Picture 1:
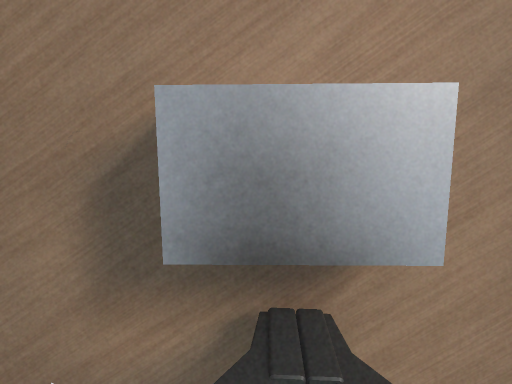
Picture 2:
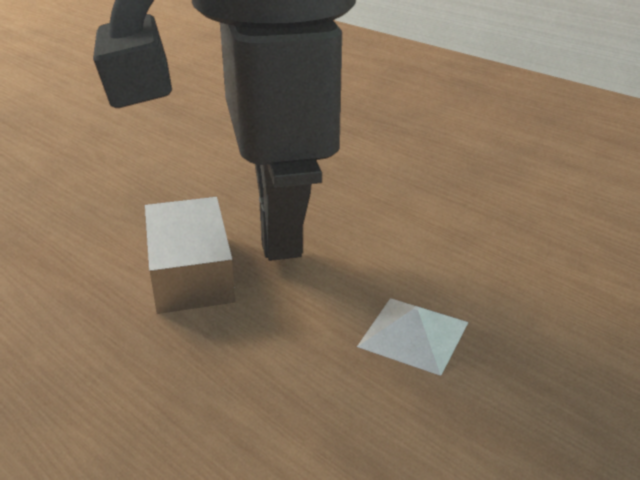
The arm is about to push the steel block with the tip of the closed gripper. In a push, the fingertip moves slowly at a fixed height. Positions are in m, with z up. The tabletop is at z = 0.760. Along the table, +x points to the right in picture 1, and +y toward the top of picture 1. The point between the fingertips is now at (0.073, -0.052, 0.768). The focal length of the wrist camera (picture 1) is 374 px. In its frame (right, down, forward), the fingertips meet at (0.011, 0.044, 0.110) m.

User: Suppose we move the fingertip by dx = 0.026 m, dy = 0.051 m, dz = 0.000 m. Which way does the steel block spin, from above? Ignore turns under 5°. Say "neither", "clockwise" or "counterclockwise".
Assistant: counterclockwise
